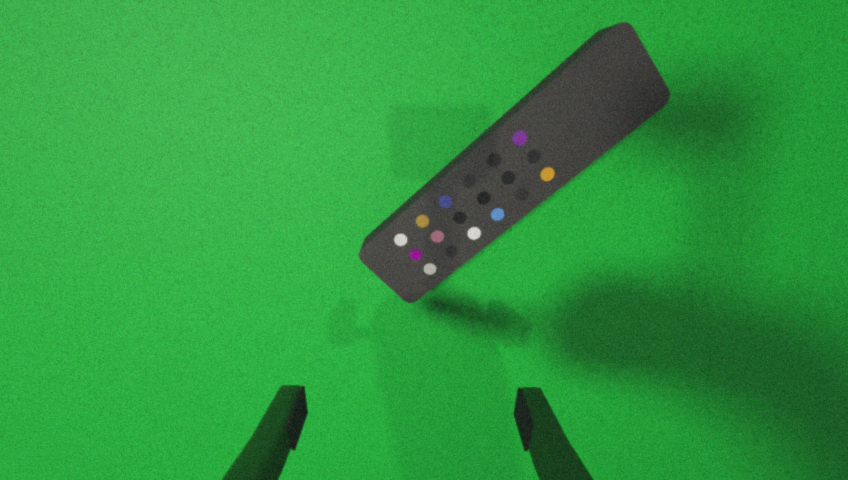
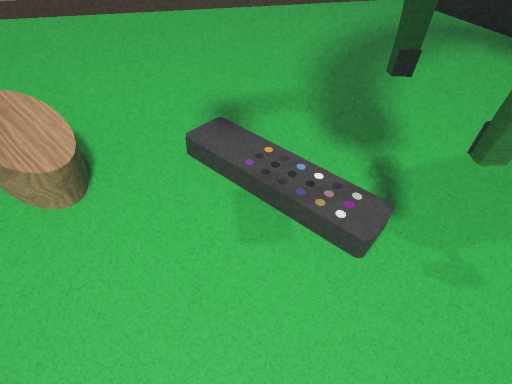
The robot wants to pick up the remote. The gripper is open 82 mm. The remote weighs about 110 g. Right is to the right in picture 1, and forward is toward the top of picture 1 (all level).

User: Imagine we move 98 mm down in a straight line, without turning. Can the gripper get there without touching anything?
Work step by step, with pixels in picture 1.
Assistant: Path of the gripper's tip: (411, 399) to (414, 279)
Height above the table: 92 mm to -6 mm
After 92 mm, a finger hits the table at (480, 275).
Answer: No
